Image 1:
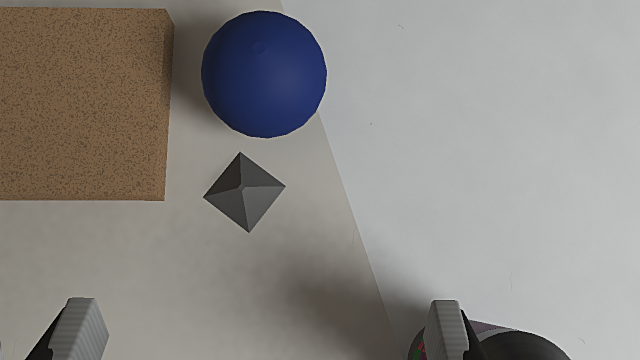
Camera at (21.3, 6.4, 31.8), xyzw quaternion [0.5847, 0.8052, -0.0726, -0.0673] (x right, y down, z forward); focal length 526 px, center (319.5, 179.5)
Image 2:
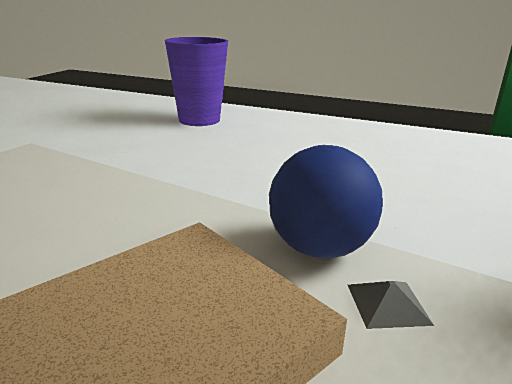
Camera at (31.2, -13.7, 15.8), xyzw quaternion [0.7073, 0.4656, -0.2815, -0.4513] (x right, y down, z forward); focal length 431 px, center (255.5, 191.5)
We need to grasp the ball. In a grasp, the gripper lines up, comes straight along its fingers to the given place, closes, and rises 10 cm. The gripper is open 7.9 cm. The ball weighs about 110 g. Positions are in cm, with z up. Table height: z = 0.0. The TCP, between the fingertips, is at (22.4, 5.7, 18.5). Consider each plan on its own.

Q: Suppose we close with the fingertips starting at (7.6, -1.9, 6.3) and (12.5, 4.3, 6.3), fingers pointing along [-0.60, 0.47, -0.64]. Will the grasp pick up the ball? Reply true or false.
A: false

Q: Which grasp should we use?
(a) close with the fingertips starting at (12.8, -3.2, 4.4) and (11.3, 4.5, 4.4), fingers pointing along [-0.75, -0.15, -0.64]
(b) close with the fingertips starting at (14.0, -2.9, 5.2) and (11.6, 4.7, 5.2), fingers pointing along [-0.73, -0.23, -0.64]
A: (a)

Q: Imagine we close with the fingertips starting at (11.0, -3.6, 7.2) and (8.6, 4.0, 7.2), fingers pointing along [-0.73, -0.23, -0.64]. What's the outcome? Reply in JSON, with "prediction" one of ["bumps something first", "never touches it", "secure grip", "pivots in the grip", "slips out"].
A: {"prediction": "slips out"}

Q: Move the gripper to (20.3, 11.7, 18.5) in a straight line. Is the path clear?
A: Yes.

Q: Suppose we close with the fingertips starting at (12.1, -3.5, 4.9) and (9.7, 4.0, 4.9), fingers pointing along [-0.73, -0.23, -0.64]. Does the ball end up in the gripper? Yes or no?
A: Yes

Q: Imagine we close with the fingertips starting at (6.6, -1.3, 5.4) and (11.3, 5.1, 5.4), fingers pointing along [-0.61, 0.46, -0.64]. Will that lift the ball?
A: No
